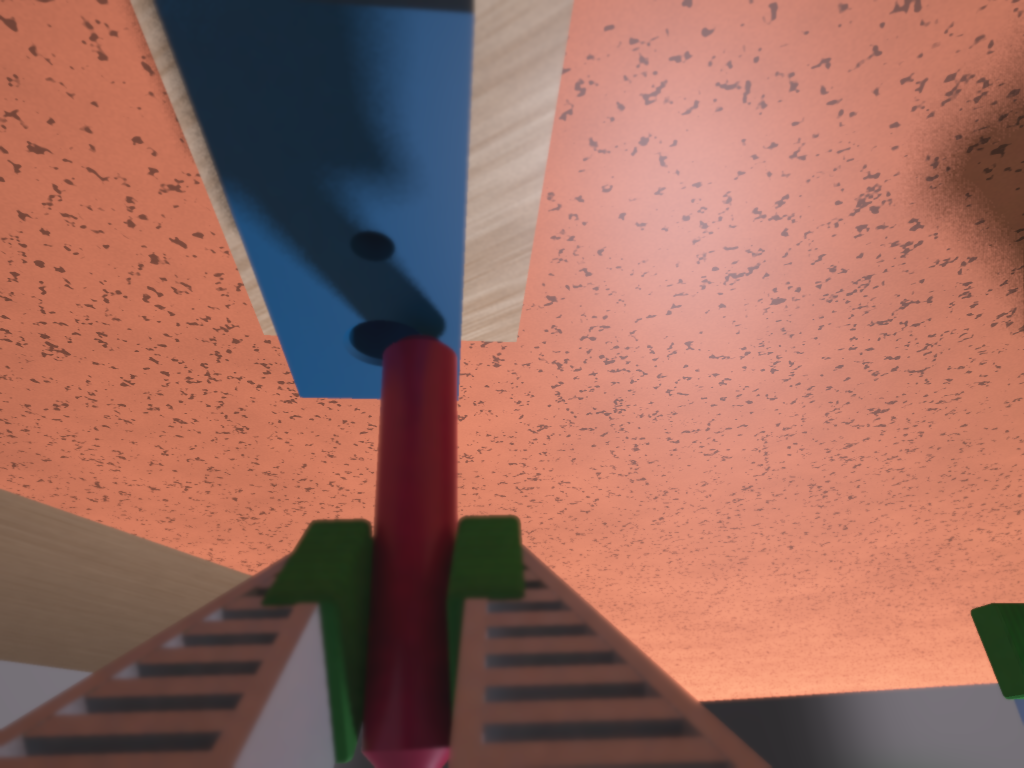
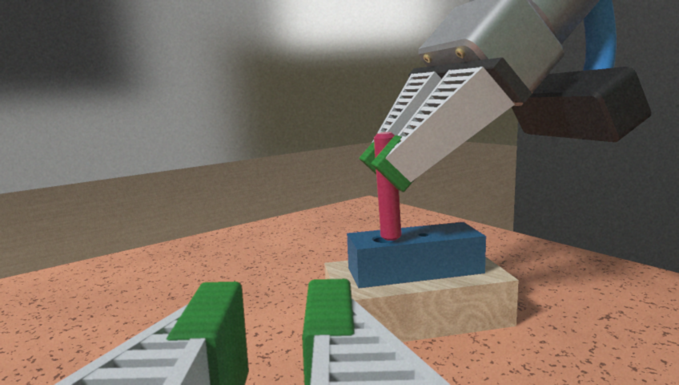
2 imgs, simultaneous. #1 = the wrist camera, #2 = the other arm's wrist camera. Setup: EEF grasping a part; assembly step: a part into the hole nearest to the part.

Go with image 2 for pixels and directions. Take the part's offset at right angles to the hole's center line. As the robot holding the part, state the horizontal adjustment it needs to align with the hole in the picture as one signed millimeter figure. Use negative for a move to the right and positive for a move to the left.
+3.8 mm

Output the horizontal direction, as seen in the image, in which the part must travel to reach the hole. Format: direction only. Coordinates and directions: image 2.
left

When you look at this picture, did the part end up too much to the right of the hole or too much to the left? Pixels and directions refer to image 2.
right

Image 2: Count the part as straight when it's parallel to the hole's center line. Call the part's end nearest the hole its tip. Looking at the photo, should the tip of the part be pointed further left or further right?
It should be pointed further left.

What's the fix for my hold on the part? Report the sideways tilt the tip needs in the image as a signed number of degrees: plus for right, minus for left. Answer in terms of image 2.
-2°

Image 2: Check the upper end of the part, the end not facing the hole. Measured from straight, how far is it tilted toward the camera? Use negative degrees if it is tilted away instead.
2°

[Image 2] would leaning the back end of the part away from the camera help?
yes

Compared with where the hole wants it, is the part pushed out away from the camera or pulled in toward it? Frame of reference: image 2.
Pulled in
